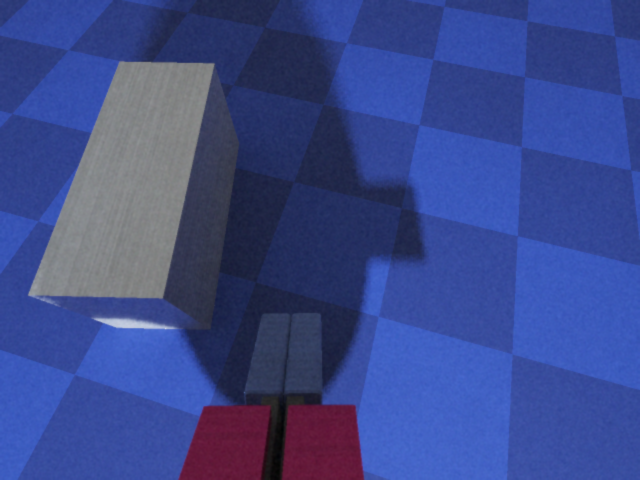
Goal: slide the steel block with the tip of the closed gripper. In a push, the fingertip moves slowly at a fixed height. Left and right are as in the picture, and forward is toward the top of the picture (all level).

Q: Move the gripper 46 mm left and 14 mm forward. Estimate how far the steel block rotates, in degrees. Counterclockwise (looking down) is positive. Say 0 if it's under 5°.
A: -22
